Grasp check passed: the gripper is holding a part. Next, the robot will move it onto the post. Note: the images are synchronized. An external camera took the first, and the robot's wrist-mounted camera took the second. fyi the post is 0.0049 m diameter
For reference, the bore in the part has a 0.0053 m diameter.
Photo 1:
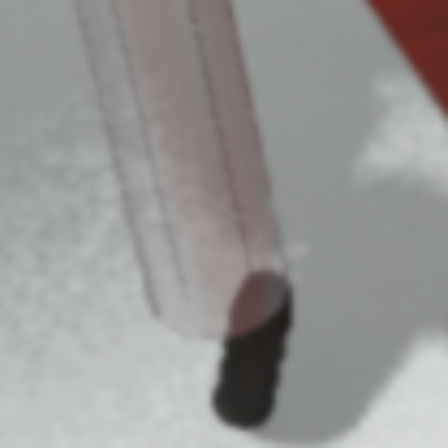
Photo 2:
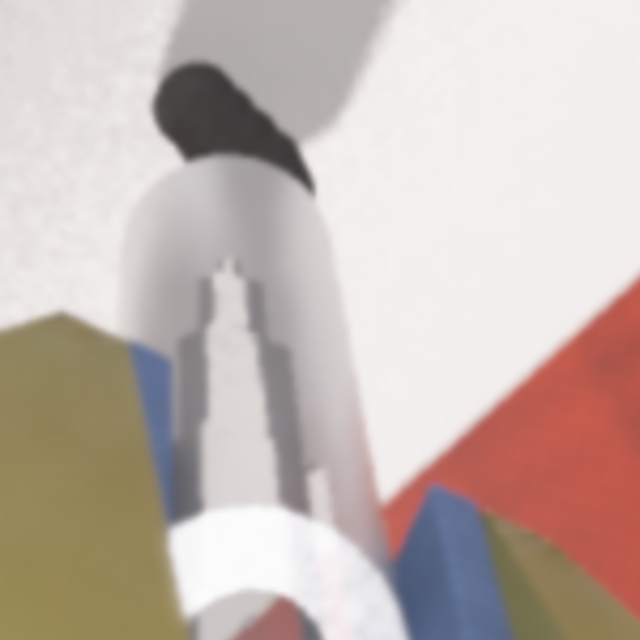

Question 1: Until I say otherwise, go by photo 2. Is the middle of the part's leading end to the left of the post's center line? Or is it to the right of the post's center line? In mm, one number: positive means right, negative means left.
-3.7

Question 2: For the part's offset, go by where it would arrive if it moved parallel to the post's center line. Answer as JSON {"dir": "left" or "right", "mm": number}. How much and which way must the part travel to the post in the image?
{"dir": "right", "mm": 3.7}

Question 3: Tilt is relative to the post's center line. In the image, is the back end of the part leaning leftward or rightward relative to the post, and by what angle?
Leftward, 15°

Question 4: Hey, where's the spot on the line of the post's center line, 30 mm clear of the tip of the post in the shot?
[484, 410]

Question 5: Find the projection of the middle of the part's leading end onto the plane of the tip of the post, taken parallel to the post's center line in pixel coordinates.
[209, 242]

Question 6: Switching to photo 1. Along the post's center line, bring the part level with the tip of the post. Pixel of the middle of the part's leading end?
[213, 306]

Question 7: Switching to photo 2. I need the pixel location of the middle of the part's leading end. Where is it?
[226, 262]

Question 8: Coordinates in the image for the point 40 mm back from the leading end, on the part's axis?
[243, 534]

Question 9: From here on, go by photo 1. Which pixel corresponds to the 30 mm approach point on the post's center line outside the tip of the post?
[314, 66]

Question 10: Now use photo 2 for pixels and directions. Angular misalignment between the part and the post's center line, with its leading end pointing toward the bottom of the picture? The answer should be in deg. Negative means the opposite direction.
4

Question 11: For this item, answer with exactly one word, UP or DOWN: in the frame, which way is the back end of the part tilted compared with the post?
UP

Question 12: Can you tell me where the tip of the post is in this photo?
[280, 195]

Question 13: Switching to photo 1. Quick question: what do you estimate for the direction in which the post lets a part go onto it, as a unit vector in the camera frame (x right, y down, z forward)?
[-0.19, 0.60, 0.78]

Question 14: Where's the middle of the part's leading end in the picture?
[218, 284]

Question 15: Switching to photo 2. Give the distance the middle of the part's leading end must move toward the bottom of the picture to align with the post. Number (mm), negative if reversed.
-2.1

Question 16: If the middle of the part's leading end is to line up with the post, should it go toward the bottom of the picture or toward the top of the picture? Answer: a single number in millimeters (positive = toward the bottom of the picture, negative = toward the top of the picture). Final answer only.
-2.1

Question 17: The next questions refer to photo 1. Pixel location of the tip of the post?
[266, 291]

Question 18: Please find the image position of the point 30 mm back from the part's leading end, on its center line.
[156, 21]

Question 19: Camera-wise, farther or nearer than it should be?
Nearer

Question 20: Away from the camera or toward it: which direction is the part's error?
Toward the camera.
